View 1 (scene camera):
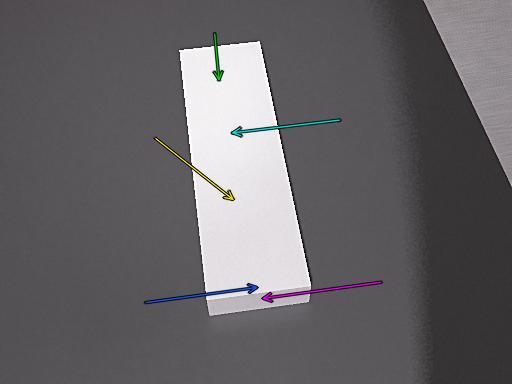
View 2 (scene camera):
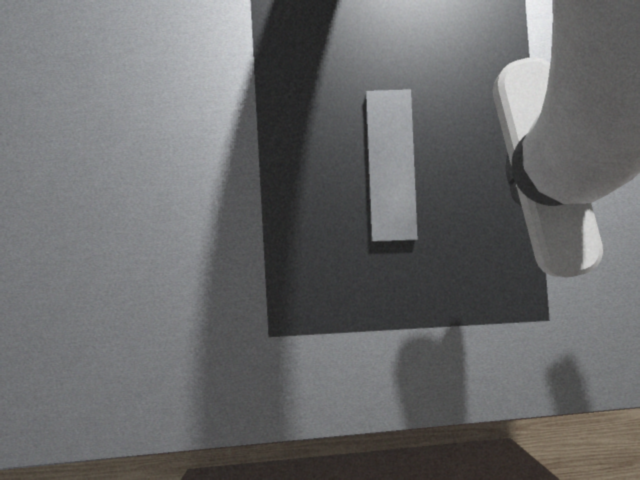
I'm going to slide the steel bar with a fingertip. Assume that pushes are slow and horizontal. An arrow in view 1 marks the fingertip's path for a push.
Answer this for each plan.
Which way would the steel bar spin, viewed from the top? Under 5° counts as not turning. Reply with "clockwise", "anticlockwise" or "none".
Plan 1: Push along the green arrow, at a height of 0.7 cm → none
